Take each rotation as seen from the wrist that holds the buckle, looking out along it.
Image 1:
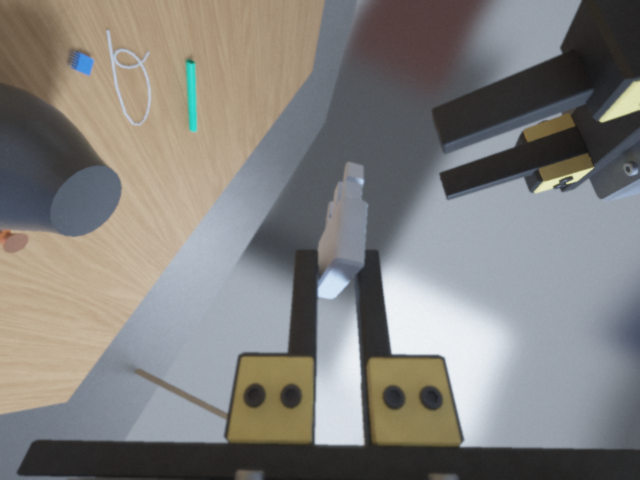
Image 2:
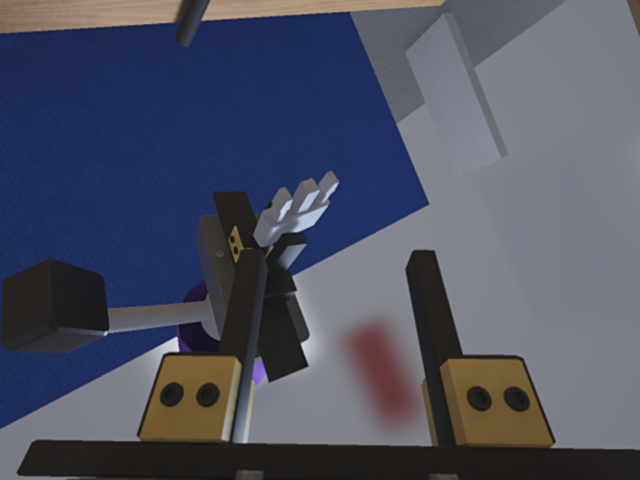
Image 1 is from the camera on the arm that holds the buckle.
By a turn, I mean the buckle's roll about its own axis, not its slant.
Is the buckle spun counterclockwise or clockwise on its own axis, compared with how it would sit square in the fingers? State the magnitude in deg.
Clockwise, 13.5 degrees

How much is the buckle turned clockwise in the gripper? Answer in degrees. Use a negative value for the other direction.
13.5

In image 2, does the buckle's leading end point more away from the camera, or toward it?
Toward
